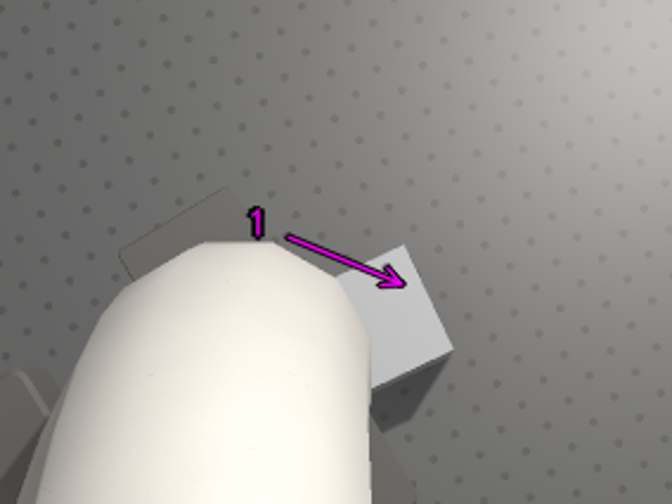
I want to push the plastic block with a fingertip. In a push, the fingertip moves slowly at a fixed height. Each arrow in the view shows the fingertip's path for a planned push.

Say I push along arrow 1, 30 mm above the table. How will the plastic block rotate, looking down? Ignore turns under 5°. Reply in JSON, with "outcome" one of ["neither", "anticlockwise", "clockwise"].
{"outcome": "clockwise"}
